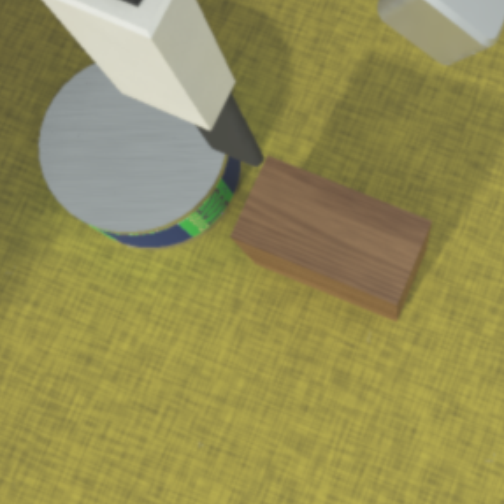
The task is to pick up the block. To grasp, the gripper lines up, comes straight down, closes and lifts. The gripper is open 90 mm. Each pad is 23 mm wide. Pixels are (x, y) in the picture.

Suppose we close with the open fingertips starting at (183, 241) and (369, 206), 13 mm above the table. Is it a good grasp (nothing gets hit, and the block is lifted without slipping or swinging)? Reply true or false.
false
